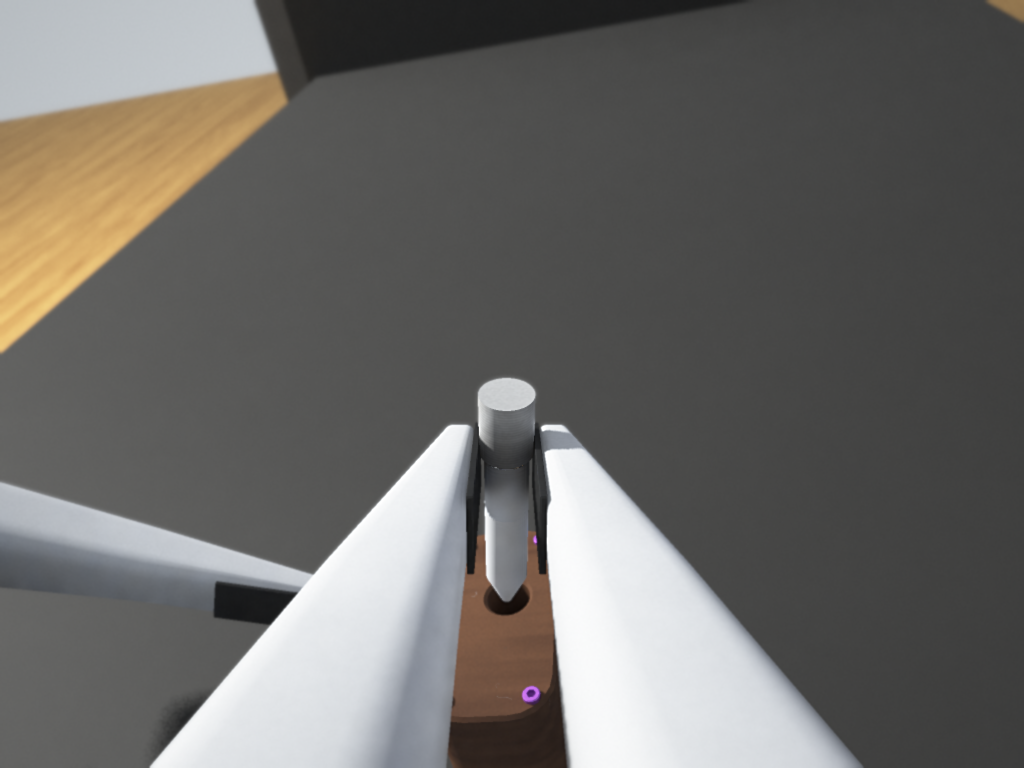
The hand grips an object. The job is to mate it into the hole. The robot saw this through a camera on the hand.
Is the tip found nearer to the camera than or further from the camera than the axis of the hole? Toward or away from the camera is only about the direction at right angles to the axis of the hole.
nearer

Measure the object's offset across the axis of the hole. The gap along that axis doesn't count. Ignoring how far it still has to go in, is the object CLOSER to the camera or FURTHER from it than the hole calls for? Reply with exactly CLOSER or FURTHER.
CLOSER

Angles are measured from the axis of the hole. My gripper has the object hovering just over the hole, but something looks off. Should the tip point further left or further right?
Further right.

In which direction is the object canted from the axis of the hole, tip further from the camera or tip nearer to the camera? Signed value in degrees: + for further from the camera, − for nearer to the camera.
3

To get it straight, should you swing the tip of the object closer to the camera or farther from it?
closer
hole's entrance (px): [507, 596]
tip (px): [506, 597]
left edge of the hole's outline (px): [486, 602]
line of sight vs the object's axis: 41 deg
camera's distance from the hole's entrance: 22.4 cm
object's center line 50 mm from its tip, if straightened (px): [460, 432]
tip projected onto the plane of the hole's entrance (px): [519, 644]
